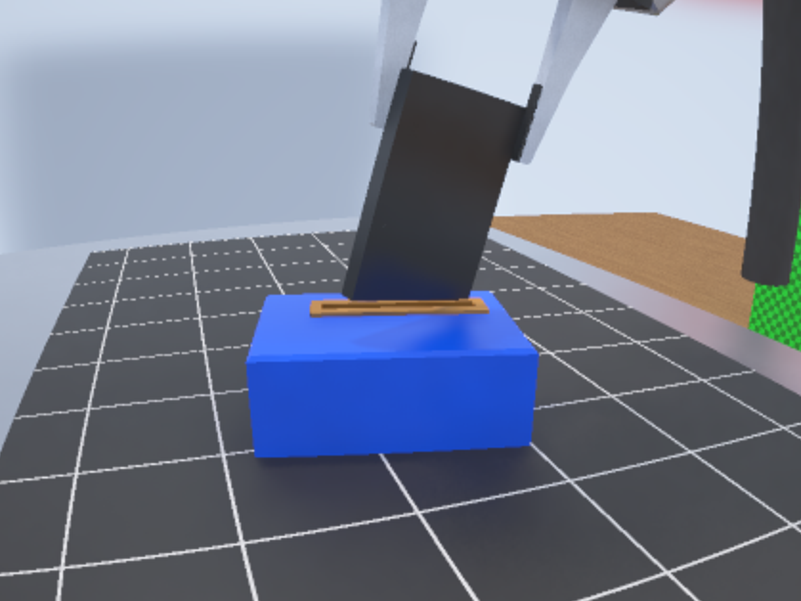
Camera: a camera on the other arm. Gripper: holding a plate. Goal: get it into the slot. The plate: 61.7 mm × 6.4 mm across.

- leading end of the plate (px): (409, 297)
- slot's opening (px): (398, 304)
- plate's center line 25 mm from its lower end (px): (426, 235)
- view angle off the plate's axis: 75°
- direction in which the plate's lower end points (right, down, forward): [-0.28, 0.90, 0.33]
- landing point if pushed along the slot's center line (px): (409, 318)
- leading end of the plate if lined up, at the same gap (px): (398, 284)
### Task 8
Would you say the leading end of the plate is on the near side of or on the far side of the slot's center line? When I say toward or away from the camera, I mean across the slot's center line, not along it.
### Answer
near side
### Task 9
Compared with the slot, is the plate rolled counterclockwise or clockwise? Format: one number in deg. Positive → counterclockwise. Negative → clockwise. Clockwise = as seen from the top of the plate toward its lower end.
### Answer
36
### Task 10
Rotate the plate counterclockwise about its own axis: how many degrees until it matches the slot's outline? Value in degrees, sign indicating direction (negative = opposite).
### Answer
-36
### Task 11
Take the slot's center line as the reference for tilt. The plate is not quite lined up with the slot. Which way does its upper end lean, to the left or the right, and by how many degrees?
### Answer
To the right, 14°
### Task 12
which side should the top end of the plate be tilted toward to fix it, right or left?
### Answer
left
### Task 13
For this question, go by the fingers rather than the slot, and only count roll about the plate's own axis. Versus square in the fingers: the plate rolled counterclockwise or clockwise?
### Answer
counterclockwise
